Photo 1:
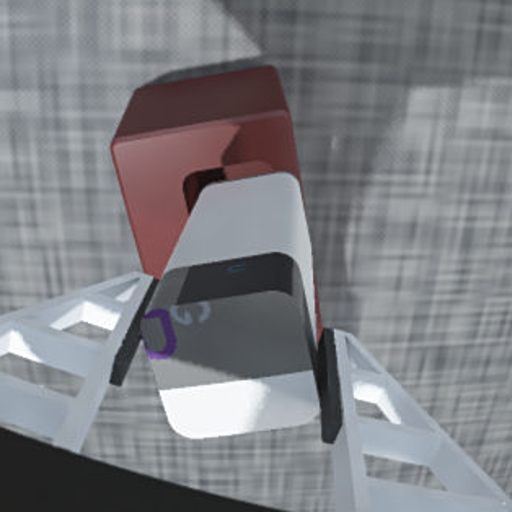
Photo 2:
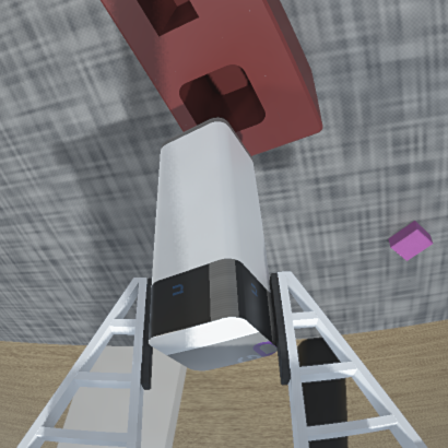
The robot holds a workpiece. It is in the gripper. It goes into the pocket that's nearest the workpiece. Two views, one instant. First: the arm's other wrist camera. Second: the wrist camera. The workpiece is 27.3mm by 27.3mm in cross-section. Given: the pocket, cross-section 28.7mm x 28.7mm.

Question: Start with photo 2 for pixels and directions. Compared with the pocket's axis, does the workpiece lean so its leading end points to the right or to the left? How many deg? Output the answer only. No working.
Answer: left, 9°

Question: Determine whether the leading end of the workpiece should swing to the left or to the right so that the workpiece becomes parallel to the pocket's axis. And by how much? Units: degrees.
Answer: right, 9°

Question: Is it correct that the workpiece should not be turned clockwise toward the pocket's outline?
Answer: No

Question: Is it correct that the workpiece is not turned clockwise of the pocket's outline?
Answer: Yes

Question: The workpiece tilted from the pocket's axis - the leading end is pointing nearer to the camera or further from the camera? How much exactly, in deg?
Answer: nearer, 5°

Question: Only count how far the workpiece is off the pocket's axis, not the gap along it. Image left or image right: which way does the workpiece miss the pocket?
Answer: Image left

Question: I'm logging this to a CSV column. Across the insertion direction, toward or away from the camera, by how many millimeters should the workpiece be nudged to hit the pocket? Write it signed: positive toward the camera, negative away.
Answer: 8.9

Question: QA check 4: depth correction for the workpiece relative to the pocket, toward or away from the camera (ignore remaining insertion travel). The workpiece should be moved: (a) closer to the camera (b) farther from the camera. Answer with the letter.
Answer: a

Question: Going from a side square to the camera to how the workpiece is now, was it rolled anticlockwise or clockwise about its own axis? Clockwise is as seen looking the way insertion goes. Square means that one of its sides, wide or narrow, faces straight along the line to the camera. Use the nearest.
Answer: anticlockwise

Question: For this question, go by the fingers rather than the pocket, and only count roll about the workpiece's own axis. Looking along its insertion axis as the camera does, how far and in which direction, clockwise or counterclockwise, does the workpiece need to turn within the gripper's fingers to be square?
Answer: It needs to turn 28° clockwise in the fingers.
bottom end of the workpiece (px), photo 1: [256, 223]
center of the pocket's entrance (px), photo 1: [233, 208]
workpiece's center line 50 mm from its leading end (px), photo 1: [242, 304]
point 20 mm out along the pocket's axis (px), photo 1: [235, 239]
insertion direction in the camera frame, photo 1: [-0.10, -0.39, 0.91]
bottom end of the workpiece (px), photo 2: [207, 154]
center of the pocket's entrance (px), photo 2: [222, 103]
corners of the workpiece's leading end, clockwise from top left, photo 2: [155, 145], [222, 113], [256, 163], [194, 190]
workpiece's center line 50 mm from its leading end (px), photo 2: [212, 268]
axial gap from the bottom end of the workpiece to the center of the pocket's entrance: 23.9 mm
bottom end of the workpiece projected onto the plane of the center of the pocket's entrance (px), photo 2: [214, 121]
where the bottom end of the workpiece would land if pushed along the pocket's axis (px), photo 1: [252, 187]

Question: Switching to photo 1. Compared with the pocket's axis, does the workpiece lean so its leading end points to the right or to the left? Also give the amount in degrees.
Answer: right, 6°
